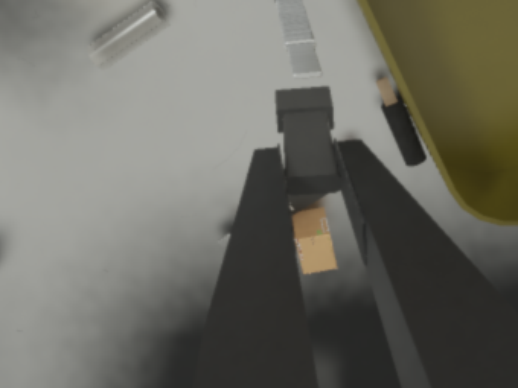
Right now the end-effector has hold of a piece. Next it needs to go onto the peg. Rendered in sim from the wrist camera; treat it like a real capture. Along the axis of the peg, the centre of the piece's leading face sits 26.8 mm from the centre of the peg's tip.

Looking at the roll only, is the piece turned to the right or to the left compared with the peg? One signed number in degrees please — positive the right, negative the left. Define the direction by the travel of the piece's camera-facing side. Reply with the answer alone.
0.0
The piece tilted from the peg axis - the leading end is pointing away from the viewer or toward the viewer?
toward
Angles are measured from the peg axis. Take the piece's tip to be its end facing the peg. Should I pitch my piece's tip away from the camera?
Yes.
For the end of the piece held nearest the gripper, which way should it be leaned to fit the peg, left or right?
right
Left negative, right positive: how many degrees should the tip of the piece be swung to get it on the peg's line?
-3.2°
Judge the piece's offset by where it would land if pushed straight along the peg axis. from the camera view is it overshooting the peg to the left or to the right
to the left
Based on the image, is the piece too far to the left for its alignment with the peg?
Yes
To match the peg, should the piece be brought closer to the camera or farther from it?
Farther
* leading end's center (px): [302, 98]
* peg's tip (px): [307, 75]
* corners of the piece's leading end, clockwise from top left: [274, 89], [329, 85], [330, 108], [276, 112]
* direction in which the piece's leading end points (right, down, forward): [0.06, -0.52, 0.85]
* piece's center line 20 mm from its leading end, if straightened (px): [310, 135]
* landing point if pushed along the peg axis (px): [294, 60]
